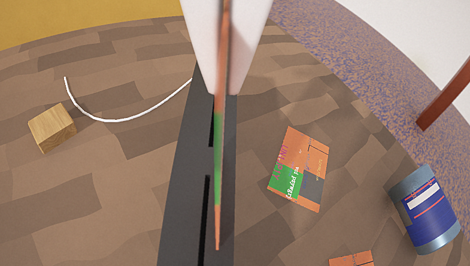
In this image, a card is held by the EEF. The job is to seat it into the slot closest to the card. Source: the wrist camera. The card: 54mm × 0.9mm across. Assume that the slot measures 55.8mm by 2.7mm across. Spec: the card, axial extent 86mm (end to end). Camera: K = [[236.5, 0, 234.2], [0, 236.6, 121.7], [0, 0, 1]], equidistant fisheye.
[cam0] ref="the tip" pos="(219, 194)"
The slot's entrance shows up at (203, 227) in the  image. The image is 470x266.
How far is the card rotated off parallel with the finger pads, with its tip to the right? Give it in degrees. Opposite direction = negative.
-1
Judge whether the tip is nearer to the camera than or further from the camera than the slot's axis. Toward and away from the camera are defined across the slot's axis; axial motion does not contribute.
Further
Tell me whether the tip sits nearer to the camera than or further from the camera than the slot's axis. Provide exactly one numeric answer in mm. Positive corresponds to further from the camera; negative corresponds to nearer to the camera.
15.4
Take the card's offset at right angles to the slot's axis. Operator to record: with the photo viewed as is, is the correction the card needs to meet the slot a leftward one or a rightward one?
Leftward
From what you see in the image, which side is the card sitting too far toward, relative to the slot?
The right
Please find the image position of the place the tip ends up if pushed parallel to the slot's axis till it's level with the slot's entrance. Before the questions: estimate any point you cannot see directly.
(219, 195)
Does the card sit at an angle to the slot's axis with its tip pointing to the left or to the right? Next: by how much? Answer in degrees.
Left, 1°
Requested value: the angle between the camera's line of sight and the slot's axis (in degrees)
17°
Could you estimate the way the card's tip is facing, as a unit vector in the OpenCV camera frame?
[-0.06, 0.67, 0.74]
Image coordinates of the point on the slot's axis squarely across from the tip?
(203, 226)
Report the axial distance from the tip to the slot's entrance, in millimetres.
1.9 mm
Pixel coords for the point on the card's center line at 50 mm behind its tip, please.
(221, 124)
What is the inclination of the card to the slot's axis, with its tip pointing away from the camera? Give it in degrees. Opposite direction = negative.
0
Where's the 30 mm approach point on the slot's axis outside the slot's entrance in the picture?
(197, 203)
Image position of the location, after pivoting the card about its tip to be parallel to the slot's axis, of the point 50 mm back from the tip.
(219, 125)
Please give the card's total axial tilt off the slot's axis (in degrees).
1°
